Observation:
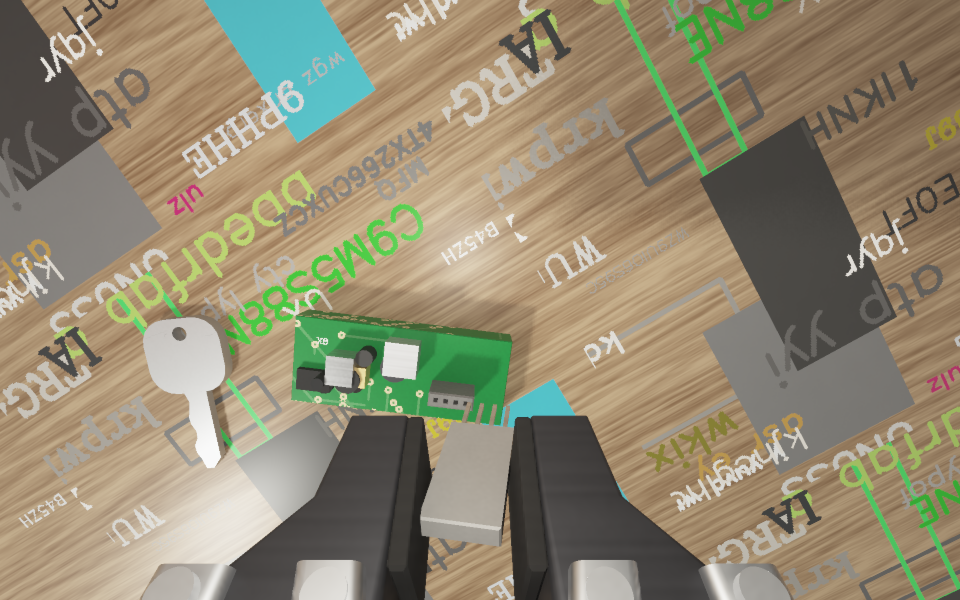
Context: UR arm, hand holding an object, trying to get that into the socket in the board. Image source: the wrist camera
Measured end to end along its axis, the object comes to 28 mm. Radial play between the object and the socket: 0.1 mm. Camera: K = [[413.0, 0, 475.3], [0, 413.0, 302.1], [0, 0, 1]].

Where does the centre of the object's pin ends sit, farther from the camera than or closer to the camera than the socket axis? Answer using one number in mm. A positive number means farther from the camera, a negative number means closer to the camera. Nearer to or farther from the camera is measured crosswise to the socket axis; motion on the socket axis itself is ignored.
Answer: -9
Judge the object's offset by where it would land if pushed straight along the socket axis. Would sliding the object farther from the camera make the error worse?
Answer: No
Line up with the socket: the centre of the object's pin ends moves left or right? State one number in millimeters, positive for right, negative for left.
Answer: -8
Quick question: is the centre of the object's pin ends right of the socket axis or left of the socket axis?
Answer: right
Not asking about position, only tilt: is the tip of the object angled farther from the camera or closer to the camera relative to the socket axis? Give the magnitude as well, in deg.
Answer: 13.5° closer
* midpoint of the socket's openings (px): (450, 402)
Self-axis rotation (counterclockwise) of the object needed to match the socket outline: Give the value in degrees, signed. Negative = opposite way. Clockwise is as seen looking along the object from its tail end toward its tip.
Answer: -7.2
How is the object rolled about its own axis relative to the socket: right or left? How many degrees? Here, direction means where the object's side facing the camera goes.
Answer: 7.2° left
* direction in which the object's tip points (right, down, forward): [0.17, -0.38, 0.91]
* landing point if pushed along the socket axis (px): (486, 369)
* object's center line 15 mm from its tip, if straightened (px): (491, 444)
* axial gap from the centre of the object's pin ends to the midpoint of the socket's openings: 21 mm
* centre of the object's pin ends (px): (488, 405)
